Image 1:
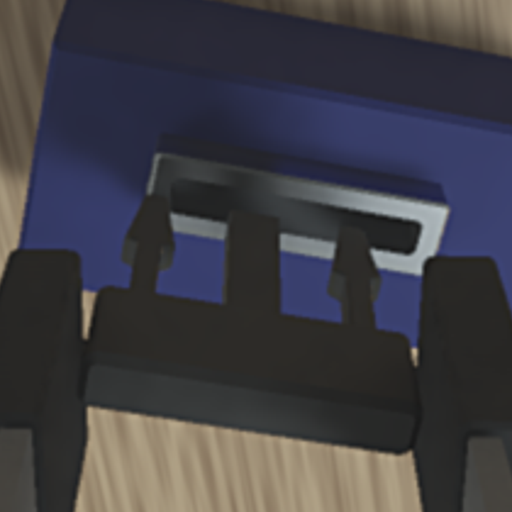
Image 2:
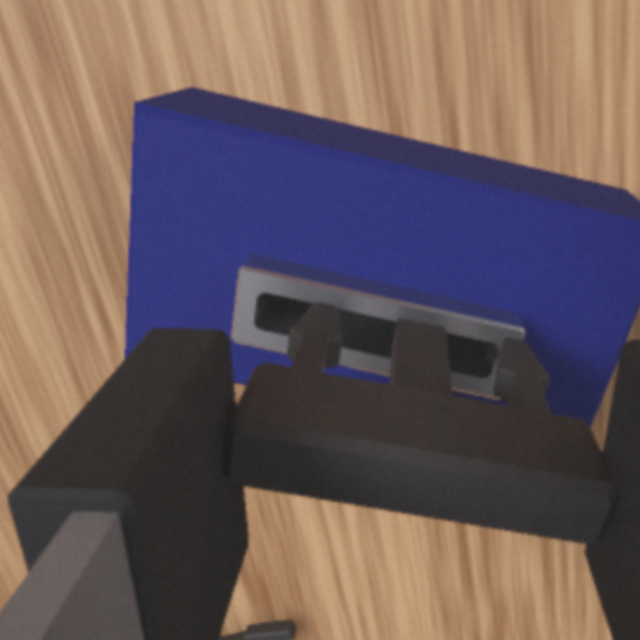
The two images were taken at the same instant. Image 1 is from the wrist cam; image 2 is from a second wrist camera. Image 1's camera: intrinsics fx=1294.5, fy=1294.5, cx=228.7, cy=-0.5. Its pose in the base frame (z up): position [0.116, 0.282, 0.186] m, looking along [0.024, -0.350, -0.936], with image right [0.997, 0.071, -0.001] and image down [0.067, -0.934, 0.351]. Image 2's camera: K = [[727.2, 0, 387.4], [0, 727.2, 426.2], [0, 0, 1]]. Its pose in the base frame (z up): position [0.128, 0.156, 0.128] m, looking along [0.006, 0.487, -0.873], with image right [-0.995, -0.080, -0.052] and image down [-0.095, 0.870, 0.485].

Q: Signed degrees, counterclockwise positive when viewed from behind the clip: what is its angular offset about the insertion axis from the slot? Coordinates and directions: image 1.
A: +2
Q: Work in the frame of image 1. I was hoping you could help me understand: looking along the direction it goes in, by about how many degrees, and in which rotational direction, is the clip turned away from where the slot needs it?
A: 2° counterclockwise
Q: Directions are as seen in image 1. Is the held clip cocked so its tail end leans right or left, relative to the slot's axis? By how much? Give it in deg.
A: 1 deg left
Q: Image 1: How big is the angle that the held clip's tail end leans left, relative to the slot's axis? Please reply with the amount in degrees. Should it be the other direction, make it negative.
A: 1
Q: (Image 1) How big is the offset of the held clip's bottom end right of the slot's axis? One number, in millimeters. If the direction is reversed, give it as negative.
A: -6
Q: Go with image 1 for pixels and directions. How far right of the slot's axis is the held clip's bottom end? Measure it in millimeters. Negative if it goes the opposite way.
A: -6
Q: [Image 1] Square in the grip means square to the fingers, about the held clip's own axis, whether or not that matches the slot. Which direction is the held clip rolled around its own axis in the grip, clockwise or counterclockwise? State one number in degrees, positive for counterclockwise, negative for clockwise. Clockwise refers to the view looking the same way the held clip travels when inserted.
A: -10
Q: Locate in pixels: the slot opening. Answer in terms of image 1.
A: [295, 217]
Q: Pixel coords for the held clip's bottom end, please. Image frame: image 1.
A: [252, 225]
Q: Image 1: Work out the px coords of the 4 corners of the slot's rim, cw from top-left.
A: [173, 176], [425, 221], [414, 257], [166, 212]
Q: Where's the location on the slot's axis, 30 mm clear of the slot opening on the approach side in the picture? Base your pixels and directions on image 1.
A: [308, 352]
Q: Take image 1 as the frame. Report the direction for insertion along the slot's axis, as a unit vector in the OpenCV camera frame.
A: [0.00, -0.35, 0.94]
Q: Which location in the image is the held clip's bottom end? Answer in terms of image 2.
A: [418, 335]
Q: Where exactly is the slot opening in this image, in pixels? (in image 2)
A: [376, 336]
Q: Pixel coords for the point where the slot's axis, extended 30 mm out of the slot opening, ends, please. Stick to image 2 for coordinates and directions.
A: [357, 445]
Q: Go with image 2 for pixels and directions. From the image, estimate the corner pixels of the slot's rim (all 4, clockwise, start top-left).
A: [257, 290], [500, 344], [489, 380], [252, 328]
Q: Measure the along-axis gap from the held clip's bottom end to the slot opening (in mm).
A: 1
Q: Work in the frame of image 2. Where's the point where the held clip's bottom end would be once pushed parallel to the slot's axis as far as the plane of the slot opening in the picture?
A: [418, 333]
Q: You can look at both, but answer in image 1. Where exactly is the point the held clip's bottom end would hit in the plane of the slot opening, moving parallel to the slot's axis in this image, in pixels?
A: [251, 221]
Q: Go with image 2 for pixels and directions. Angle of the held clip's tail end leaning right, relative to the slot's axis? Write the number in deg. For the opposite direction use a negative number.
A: 1
